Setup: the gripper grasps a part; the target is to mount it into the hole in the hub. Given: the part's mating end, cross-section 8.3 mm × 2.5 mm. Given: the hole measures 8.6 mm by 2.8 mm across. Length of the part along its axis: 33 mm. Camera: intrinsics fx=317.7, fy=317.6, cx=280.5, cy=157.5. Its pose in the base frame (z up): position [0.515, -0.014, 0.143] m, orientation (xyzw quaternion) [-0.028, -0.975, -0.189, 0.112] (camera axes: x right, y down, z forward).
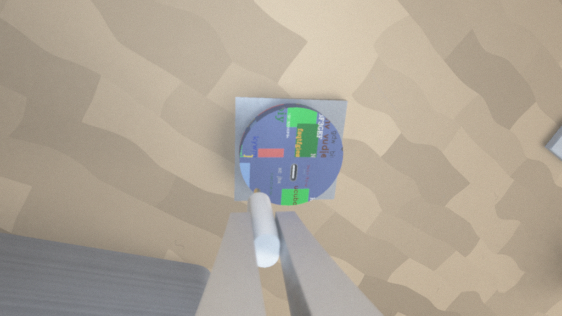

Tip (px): (256, 197)
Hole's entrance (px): (293, 172)
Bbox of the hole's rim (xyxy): [290, 164, 297, 180]
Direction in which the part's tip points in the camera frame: [-0.15, -0.36, 0.92]
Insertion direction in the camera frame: [-0.15, -0.36, 0.92]
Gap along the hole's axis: 25.3 mm
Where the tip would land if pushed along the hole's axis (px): (252, 171)
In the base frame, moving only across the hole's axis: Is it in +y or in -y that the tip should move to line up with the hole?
+y
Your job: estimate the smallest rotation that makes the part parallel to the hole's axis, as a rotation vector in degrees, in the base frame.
[0, 0, 0]
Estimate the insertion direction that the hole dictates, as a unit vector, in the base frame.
[-0.08, 0.01, -1.00]
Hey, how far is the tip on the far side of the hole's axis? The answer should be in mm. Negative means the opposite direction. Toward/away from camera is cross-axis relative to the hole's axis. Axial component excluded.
-7.0
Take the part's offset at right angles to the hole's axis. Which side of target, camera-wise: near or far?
Near.
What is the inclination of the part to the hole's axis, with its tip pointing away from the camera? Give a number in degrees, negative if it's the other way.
0
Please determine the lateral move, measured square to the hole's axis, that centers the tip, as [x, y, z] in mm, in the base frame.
[-19.3, 2.2, 1.6]
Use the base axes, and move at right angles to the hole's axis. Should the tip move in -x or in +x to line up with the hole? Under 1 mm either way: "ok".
-x
